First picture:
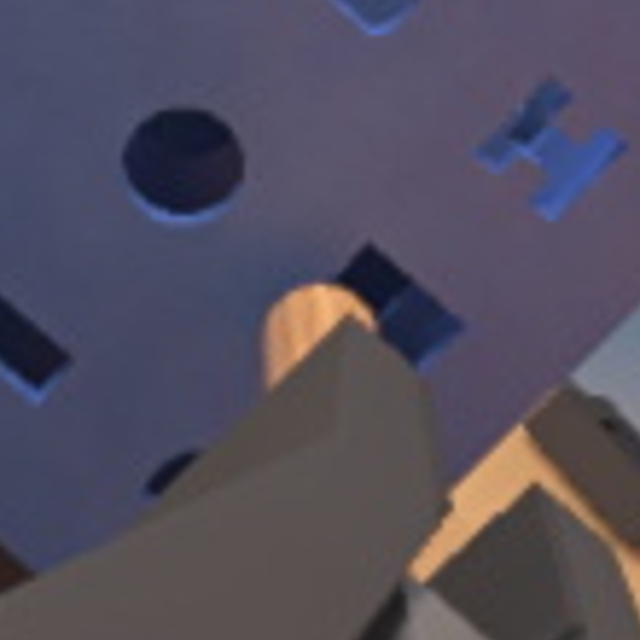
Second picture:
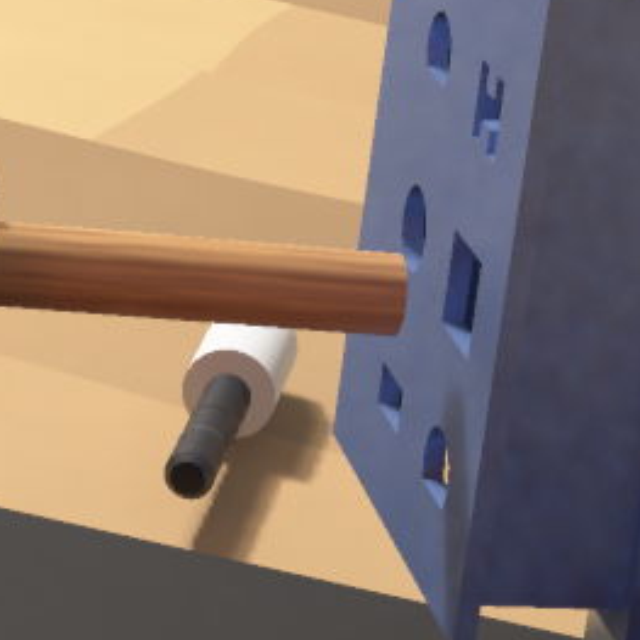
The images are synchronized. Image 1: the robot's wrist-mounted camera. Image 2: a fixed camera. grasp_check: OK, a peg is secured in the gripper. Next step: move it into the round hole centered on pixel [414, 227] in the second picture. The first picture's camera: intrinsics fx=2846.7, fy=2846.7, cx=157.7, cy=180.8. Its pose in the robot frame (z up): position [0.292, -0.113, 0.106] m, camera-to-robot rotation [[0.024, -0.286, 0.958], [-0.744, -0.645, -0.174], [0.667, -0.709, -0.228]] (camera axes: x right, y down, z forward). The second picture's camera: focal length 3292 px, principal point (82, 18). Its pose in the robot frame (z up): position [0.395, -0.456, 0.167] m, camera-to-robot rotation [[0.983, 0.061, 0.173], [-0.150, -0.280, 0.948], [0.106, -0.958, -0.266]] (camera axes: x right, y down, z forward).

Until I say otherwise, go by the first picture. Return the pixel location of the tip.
(319, 340)
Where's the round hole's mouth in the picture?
(183, 166)
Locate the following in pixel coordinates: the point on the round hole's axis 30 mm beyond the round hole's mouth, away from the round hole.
(175, 303)
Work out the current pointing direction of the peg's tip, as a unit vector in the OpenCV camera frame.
[0.02, -0.26, 0.97]
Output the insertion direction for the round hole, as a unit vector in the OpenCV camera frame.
[0.02, -0.29, 0.96]
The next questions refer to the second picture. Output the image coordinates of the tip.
(396, 295)
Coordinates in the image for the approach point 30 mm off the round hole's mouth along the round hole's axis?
(124, 213)
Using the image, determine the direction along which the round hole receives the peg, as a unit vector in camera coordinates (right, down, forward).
[0.98, 0.06, 0.17]
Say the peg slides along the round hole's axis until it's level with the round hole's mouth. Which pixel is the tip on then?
(448, 297)
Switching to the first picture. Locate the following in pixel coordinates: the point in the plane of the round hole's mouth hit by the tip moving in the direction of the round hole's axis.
(317, 315)
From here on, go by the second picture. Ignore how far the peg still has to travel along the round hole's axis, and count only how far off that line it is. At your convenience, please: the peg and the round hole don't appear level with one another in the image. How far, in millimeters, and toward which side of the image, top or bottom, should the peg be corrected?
Toward the top, 6.8 mm
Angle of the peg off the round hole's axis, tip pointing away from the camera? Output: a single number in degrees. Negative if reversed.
-1
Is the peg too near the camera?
Yes
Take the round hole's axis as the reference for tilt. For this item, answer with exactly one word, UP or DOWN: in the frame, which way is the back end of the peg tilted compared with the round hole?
UP
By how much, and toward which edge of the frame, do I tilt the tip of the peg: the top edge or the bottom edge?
2° toward the top edge
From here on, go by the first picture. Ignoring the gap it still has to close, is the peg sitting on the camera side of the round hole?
No
